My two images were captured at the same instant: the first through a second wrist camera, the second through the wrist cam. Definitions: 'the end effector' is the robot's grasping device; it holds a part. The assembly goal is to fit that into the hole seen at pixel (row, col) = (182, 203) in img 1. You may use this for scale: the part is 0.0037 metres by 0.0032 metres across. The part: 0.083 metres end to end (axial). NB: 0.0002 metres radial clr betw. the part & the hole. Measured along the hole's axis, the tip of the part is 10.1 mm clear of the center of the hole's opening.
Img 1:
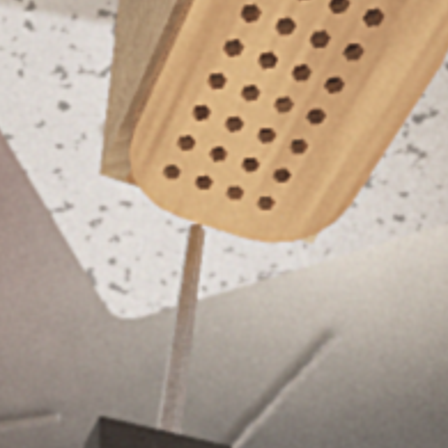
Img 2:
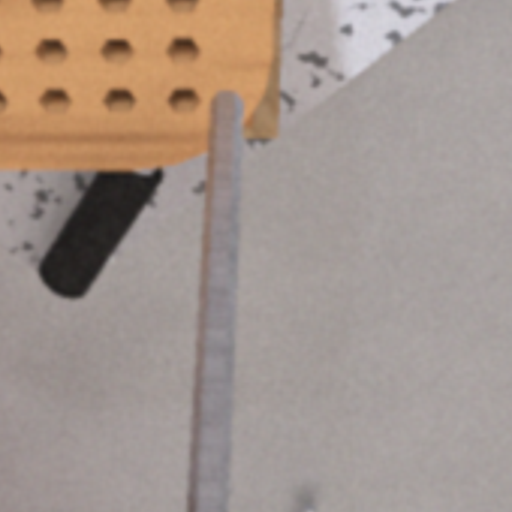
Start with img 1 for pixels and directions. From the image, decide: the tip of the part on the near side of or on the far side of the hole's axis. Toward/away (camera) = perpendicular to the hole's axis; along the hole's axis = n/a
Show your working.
Img 1: tip at [196, 230], hole at [203, 182]
Img 2: tip at [227, 100], hole at [183, 51]
Let g be the gap along the axis, d the offset away from img 1's camera, and s the offset to the right in img 1
s ≈ -2.0 mm
In img 1 it looks 9.6 mm out along the axis: 0.58 g + 0.82 d + 0.01 s = 9.6
In img 2 it looks 5.4 mm out along the axis: 0.56 g - 0.38 d - 0.74 s = 5.4
Solving: g = 10.1 mm, d = 4.6 mm
=> far side
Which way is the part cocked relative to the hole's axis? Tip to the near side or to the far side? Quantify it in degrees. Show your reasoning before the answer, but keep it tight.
If it were straight, the part would be seen about 38° from end-on
It's seen about 33° from end-on
Its rear end leans 38 - 33 = 5° to the near side, so its tip points to the far side
=> 5 degrees to the far side
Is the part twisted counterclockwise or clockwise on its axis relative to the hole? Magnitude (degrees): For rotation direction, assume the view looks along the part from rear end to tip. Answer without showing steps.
0 degrees
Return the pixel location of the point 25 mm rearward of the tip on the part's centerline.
[185, 306]
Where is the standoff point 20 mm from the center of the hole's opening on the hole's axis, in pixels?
[207, 243]
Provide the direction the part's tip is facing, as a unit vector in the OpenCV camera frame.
[0.11, -0.44, 0.89]
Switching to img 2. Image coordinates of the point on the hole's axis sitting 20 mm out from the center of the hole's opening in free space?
[181, 156]
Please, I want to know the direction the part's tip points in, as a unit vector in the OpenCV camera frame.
[0.04, -0.69, 0.73]
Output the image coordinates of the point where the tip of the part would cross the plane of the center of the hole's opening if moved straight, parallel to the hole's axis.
[225, 49]
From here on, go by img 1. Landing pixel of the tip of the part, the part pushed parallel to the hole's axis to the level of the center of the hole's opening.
[195, 200]
